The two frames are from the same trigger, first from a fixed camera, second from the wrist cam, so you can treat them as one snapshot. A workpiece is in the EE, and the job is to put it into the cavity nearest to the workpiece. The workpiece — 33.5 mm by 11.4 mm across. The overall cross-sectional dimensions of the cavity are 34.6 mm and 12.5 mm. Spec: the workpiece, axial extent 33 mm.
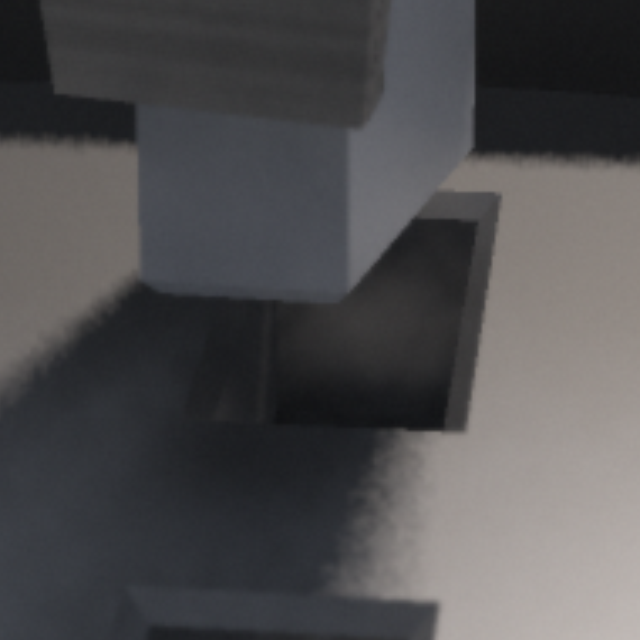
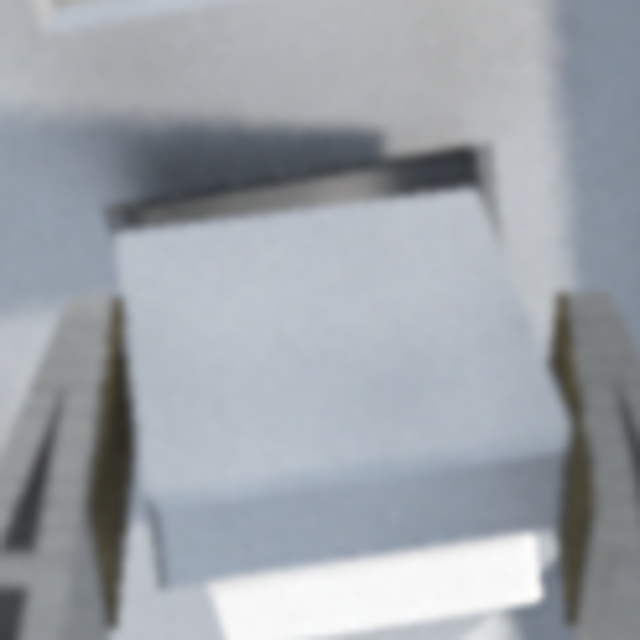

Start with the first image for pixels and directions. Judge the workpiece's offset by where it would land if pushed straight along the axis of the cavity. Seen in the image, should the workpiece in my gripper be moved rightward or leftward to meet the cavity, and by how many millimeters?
Rightward, 2.1 mm
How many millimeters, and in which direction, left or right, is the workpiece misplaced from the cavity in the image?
2.1 mm, left
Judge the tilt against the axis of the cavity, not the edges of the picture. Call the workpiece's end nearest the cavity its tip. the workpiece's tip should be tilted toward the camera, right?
no
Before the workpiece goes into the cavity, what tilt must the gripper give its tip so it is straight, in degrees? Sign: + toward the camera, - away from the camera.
-6°
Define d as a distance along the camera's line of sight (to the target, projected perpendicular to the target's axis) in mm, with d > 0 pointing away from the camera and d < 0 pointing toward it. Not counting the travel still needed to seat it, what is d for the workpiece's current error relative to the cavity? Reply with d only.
-0.8
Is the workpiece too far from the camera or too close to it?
Too close to the camera, by 0.8 mm.
